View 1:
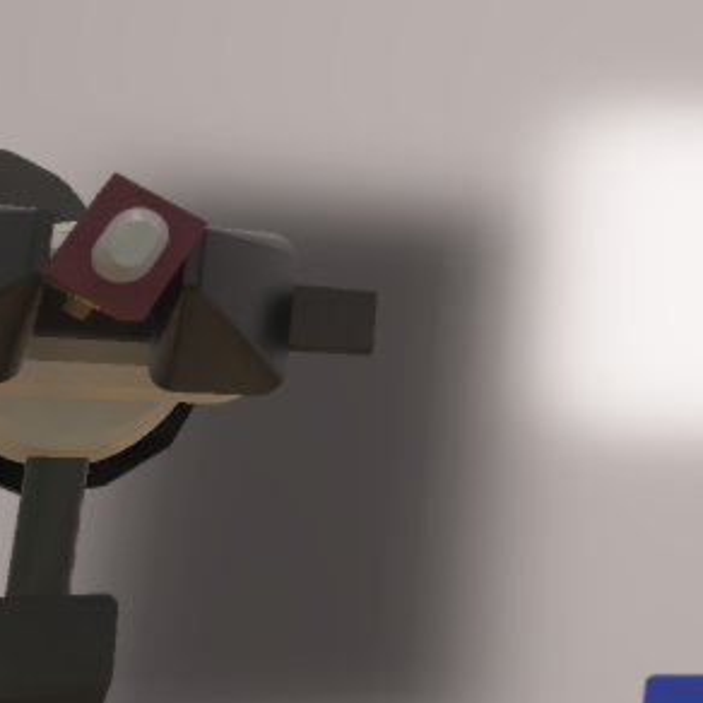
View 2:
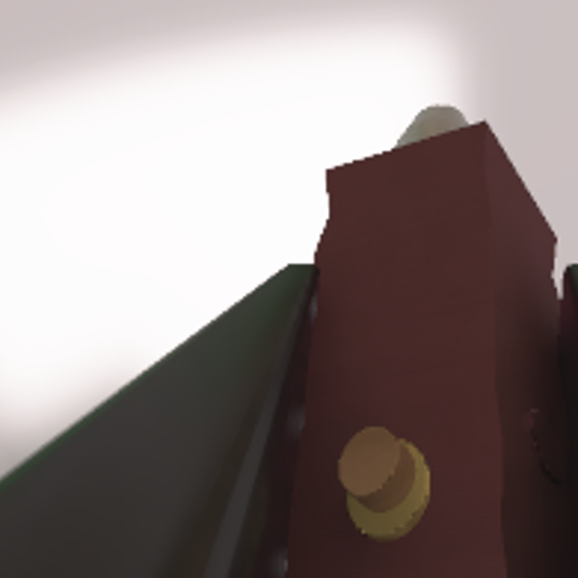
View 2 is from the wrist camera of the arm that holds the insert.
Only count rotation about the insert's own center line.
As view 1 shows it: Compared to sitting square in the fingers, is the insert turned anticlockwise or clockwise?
Clockwise

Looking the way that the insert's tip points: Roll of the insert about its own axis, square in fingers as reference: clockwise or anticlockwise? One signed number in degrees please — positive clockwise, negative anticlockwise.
-24.1

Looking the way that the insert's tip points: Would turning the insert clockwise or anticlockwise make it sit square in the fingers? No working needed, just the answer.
Clockwise
